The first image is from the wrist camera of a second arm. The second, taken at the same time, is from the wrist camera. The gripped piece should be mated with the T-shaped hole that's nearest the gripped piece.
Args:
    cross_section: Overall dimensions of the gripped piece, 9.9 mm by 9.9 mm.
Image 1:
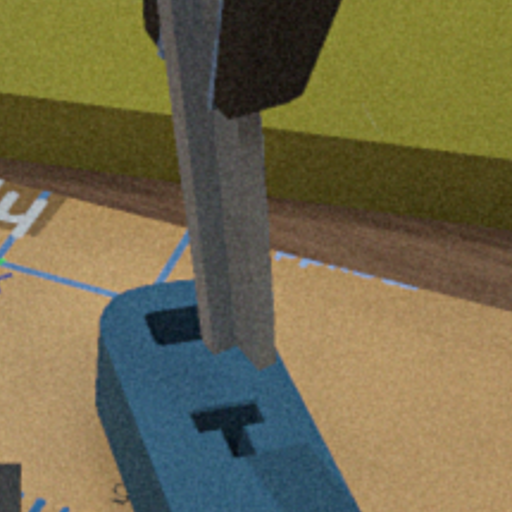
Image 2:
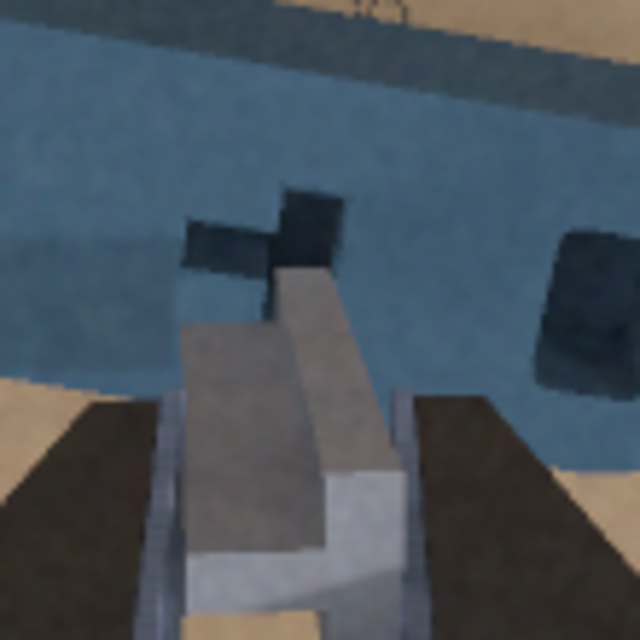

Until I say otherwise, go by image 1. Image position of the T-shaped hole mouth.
(234, 429)
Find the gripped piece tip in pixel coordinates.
(250, 346)
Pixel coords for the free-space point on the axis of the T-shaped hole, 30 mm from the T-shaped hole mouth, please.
(264, 268)
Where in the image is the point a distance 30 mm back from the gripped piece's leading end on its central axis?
(233, 169)
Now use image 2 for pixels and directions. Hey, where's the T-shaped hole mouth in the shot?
(257, 258)
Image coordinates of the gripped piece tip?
(255, 343)
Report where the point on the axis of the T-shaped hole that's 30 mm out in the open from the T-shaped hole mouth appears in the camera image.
(249, 421)
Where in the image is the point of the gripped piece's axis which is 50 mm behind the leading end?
(282, 504)
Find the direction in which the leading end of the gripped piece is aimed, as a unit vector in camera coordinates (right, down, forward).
[-0.05, -0.18, 0.98]
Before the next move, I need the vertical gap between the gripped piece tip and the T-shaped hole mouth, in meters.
0.0164 m
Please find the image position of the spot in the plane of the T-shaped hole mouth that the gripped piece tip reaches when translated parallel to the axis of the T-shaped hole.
(259, 259)
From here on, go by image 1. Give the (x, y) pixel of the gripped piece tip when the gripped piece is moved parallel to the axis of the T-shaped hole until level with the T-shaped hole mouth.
(234, 429)
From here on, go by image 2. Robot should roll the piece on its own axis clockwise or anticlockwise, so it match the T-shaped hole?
clockwise
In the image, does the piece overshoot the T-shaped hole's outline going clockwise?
No.
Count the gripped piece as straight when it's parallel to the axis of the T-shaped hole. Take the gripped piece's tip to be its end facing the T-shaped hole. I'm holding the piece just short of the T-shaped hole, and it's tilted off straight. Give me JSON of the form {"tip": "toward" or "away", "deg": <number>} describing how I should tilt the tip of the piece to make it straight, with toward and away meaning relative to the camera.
{"tip": "toward", "deg": 12}
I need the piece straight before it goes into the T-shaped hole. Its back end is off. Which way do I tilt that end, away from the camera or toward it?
Away from the camera.
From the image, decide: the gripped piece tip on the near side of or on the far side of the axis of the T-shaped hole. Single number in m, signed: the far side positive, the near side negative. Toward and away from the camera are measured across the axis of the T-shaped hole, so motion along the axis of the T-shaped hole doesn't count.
0.0001
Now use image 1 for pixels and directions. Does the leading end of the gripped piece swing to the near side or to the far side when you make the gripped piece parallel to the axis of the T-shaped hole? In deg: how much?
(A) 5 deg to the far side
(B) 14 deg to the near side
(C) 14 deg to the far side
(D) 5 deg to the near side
D
